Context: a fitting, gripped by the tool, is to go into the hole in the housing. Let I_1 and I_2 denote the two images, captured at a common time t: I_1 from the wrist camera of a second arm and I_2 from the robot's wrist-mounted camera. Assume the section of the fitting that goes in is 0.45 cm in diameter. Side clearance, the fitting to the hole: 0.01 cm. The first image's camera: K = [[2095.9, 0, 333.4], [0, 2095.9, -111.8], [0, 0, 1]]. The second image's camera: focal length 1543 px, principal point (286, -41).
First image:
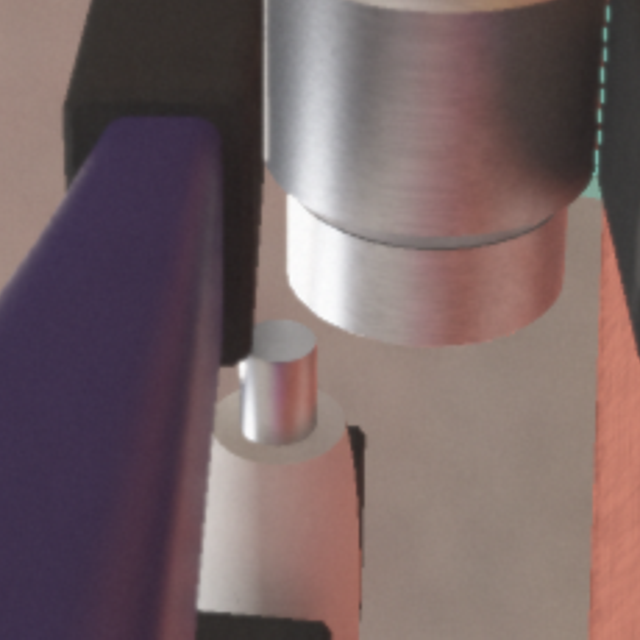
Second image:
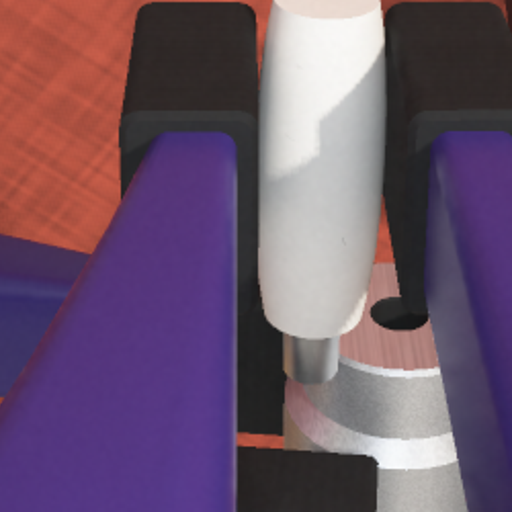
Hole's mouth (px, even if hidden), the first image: (425, 273)
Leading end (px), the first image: (278, 340)
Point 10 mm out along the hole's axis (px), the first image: (420, 410)
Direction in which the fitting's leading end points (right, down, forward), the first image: [0.01, -0.93, -0.38]
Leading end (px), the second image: (310, 368)
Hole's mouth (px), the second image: (399, 313)
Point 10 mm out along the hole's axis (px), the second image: (404, 214)
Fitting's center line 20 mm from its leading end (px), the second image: (319, 153)
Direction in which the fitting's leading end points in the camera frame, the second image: [-0.03, 0.93, 0.37]
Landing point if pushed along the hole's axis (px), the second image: (310, 370)
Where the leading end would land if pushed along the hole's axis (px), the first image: (278, 337)
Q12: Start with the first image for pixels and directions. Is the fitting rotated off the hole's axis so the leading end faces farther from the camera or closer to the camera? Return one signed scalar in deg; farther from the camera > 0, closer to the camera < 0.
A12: -1
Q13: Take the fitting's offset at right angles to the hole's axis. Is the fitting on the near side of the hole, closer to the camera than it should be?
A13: Yes
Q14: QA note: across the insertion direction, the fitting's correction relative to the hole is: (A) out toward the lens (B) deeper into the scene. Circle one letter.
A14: B
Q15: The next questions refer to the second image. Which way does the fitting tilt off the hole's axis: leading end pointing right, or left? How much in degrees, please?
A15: 1° left
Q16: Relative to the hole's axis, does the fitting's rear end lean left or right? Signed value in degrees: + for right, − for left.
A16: +1
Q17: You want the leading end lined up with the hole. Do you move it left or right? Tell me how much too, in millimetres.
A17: 7.4 mm right
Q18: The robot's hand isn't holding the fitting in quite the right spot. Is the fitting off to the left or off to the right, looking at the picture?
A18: It's off to the left.
